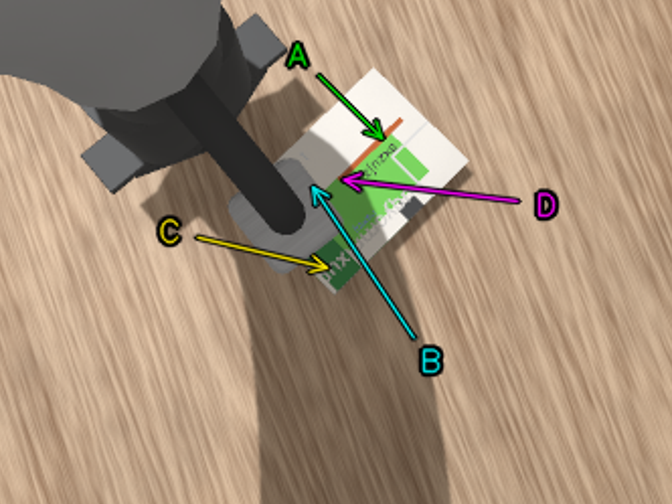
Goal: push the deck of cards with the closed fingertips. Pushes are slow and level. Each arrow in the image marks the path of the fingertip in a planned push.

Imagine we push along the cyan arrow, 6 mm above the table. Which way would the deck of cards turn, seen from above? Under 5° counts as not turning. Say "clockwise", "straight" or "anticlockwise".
clockwise

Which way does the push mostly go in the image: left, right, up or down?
up

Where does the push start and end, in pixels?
From (413, 337) to (313, 187)
